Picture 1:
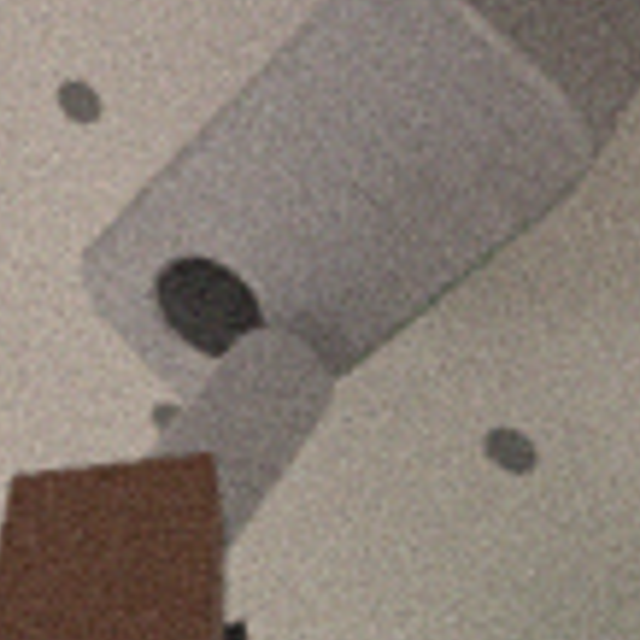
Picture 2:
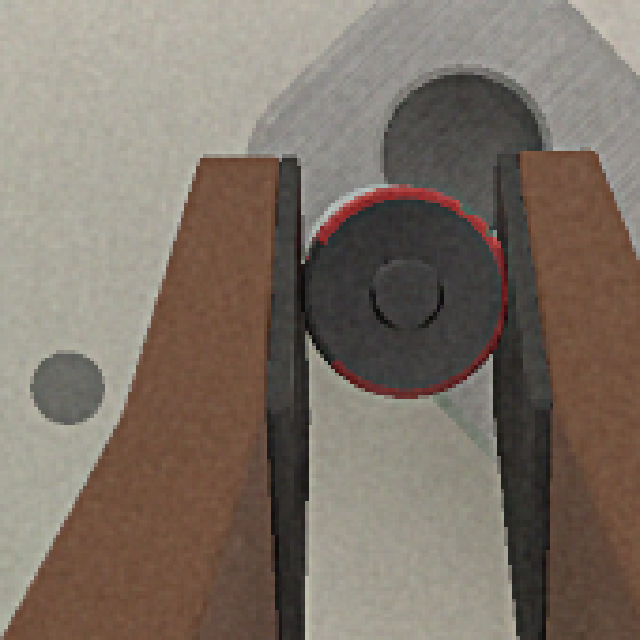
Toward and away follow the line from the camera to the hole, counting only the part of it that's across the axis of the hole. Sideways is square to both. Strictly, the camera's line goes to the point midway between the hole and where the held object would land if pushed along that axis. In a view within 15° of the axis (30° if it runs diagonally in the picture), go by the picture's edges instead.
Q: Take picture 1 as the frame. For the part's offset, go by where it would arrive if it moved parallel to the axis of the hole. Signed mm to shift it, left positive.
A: 9.1 mm
